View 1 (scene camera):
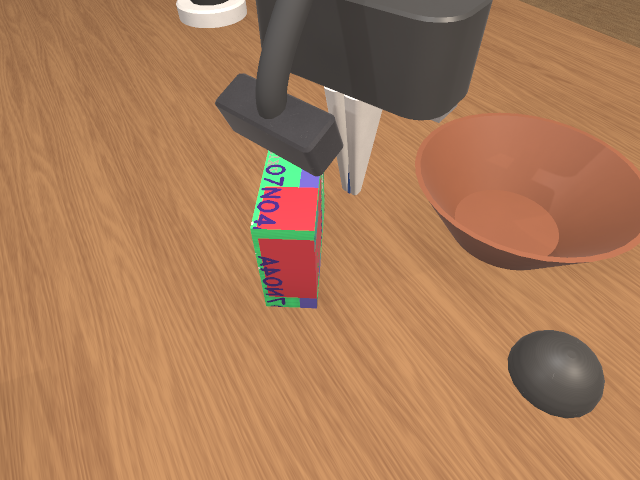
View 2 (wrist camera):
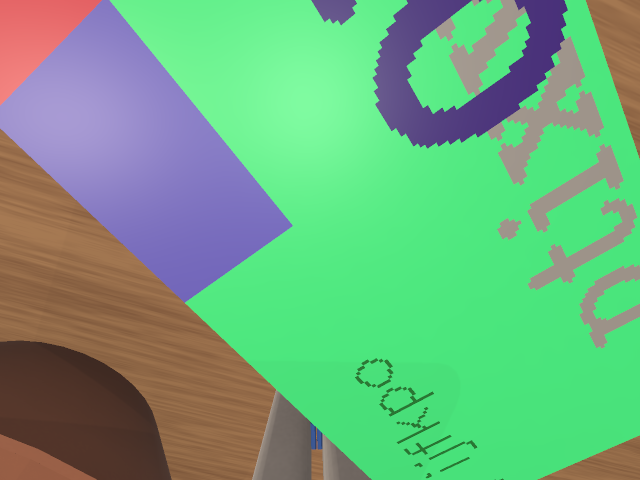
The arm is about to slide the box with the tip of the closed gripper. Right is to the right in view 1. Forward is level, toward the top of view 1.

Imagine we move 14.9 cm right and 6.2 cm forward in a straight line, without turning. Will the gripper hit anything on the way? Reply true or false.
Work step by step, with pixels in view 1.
Path of the gripper's tip: (351, 190) to (528, 138)
Height above the table: 1.5 cm to 1.5 cm
After 4.3 cm, a finger hits the bowl at (423, 140).
Answer: true
